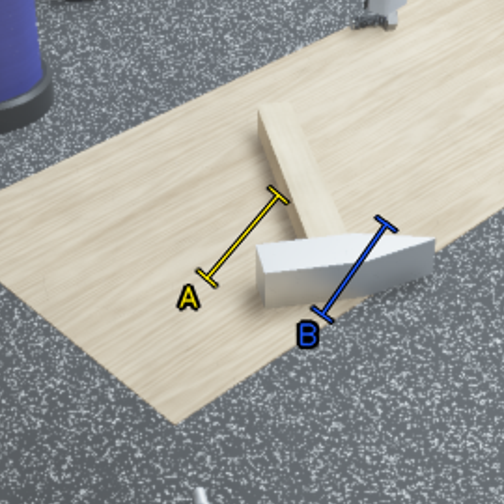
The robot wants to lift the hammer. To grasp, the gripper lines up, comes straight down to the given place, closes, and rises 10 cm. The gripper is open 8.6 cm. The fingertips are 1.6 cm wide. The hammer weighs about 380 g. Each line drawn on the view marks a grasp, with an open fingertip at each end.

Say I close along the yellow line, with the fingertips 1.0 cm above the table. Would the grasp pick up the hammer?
No.
